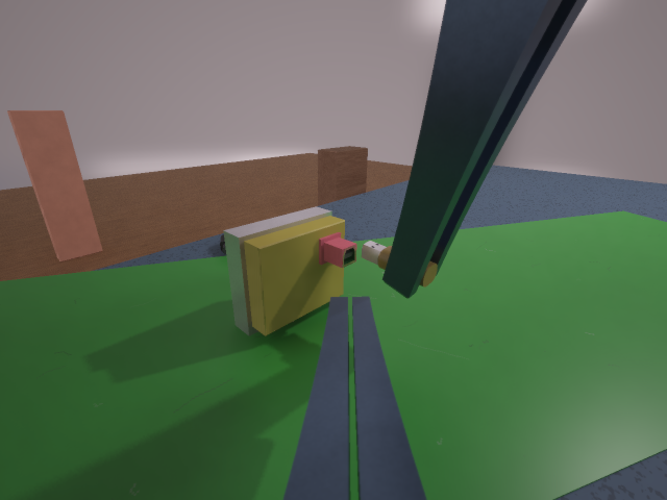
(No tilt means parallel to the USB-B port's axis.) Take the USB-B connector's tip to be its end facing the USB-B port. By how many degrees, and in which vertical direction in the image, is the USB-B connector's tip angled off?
3° up
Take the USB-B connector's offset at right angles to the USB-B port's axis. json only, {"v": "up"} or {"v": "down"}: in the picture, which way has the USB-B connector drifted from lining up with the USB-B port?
{"v": "up"}
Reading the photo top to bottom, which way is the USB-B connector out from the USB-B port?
Toward the top
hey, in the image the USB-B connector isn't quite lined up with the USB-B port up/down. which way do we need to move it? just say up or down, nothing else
down
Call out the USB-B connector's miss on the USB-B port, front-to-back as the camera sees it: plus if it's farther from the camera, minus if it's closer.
+6 mm
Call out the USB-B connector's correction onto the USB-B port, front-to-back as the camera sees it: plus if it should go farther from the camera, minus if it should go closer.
-6 mm
